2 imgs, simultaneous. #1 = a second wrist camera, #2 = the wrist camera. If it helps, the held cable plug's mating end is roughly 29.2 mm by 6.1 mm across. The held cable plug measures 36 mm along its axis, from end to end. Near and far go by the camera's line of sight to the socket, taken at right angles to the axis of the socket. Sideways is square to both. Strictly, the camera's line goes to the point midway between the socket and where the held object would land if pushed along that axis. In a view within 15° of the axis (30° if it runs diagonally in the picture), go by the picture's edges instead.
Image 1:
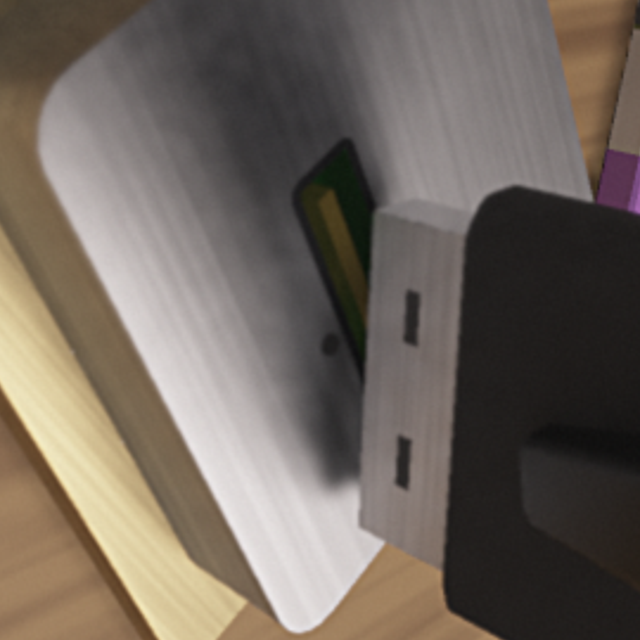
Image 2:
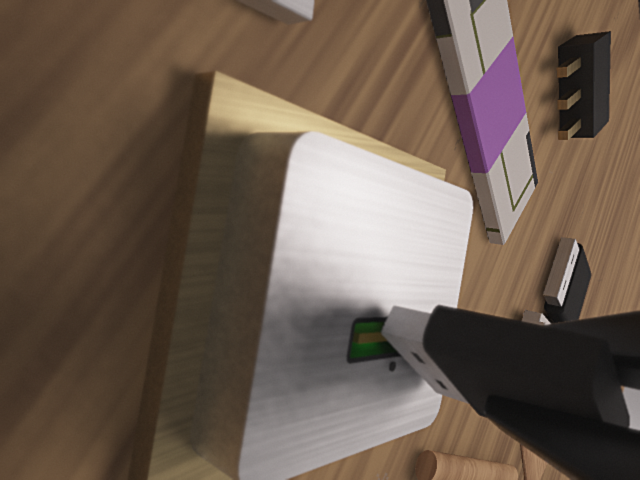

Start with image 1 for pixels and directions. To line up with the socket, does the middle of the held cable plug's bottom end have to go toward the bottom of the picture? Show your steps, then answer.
Leading end at (385, 364), socket at (369, 297)
Gap along the axis ≈ 2.3 mm
Pushed straight in, it lands at (364, 355)
Its miss has a component of 55.1 px toward the bottom of the picture
Scale that way ≈ 11.42 px/mm
Offset = 55.1 / 11.42 = 4.8 mm
Answer: no
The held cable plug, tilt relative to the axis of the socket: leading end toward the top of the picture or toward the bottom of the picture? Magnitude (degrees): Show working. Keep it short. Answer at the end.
Leading end at (385, 364)
10 mm back along its center line: (485, 403)
If it were straight, that would be at (483, 406)
The difference has a component of 3.9 px toward the top of the picture
At about 12.45 px/mm, that's 3.9 / 12.45 = 0.3 mm
Its rear end leans asin(0.3 / 10) = 2° that way, so its leading end points toward the bottom of the picture
Answer: 2 degrees down
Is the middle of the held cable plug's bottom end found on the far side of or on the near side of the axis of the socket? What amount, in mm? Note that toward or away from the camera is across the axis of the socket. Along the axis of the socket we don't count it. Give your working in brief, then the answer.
Image 1: leading end at (385, 364), socket at (369, 297)
Image 2: leading end at (415, 352), socket at (396, 336)
Let g be the gap along the axis, d the offset away from image 1's camera, and s the offset downward in image 1
s ≈ 4.8 mm
In image 1 it looks 3.2 mm out along the axis: 0.82 g + 0.57 d - 0.02 s = 3.2
In image 2 it looks 1.8 mm across the axis (down is positive): -0.7 d + 0.72 s = 1.8
Solving: g = 2.4 mm, d = 2.4 mm
Answer: 2.4 mm to the far side
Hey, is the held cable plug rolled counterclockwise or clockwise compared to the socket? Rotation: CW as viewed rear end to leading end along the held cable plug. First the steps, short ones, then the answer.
Across its leading end, its midline runs from (376, 516) to (394, 202)
Matched to the socket, that would run from (425, 470) to (339, 242)
So it's rolled about 30° clockwise
Answer: clockwise
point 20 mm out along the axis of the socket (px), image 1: (577, 377)
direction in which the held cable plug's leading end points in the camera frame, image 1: [-0.67, -0.16, 0.73]
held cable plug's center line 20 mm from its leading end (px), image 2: (513, 379)
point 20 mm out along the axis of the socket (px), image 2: (493, 366)
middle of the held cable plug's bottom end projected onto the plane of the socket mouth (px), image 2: (406, 349)
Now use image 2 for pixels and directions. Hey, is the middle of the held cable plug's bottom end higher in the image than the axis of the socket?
no
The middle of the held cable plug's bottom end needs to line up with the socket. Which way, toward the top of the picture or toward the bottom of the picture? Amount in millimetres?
1.8 mm up
